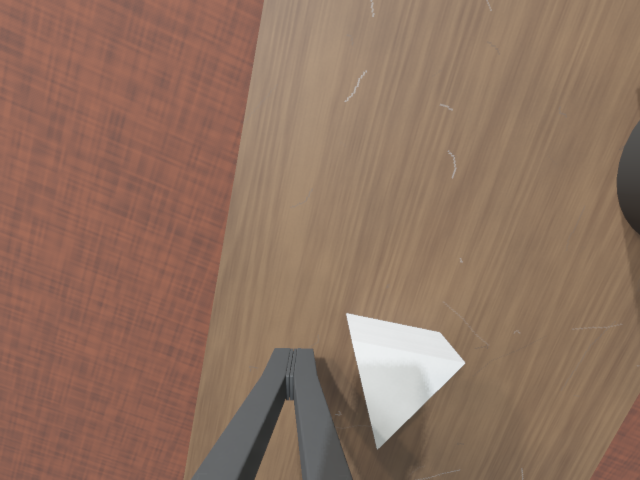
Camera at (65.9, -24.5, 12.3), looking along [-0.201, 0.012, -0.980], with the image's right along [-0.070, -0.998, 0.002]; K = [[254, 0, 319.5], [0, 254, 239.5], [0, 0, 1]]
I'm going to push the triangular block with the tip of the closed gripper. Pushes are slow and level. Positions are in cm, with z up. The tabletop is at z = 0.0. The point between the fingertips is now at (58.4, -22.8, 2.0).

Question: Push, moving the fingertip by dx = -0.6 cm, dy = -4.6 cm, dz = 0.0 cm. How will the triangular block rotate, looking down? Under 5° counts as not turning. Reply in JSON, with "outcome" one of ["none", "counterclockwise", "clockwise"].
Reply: {"outcome": "clockwise"}
